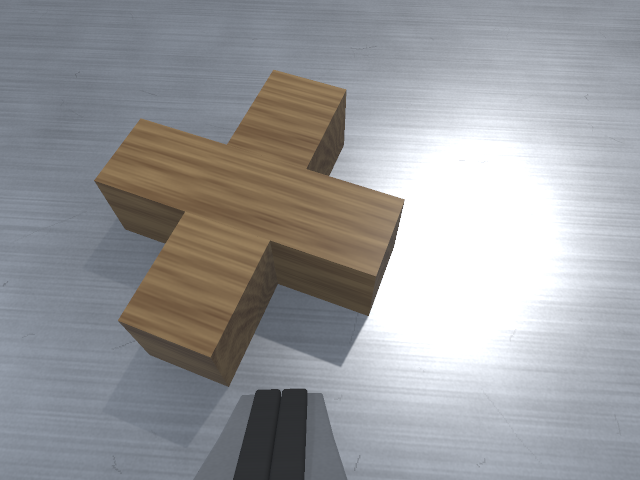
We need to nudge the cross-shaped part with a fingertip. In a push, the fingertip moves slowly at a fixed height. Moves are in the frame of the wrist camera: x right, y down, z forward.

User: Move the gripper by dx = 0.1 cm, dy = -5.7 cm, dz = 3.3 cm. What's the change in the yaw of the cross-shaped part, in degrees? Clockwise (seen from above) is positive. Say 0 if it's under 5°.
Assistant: -21

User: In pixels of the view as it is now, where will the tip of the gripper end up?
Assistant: [294, 199]

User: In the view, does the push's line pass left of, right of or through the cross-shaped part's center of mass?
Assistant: Right of it

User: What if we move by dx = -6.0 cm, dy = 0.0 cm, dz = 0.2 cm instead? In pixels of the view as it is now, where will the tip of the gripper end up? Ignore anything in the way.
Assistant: [44, 417]

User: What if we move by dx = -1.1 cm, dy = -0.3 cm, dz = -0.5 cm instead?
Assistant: [233, 414]

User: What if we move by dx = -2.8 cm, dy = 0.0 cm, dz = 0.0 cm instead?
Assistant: [171, 420]
